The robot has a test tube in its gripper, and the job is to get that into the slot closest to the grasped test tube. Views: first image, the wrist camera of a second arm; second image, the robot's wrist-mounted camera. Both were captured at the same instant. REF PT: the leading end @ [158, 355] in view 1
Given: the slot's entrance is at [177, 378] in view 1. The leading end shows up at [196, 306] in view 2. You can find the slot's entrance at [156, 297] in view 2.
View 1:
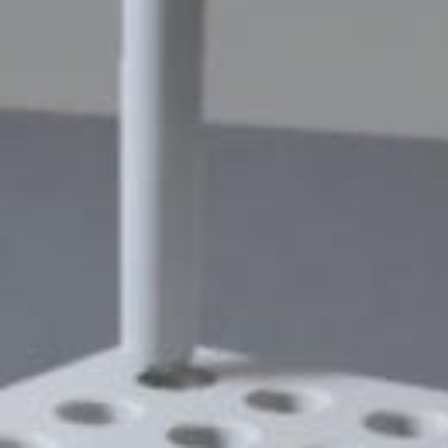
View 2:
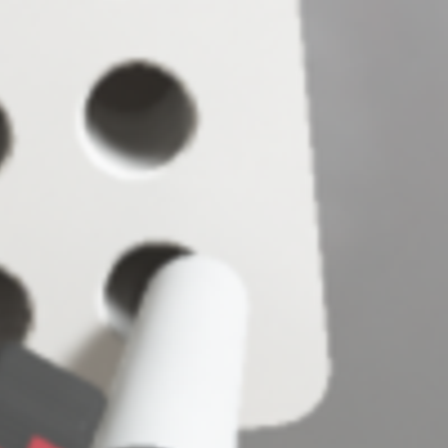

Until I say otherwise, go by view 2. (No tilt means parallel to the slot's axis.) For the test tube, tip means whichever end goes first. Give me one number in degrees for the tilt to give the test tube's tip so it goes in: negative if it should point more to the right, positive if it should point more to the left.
+5.3°
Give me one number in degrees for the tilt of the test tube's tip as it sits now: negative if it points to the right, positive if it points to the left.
-5.3°
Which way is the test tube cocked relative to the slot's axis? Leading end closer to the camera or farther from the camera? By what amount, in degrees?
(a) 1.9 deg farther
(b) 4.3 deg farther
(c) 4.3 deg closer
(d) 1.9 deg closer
b
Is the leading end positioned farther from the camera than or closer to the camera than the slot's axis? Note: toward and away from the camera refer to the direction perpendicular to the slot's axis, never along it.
Farther
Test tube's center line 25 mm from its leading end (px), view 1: [160, 222]
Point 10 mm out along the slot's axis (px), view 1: [177, 324]
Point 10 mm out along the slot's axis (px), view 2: [159, 317]
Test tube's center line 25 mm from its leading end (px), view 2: [186, 348]
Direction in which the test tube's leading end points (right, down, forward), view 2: [0.05, -0.18, 0.98]
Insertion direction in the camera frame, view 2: [-0.06, -0.24, 0.97]
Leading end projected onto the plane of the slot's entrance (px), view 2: [194, 299]
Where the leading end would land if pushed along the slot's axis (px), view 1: [158, 372]
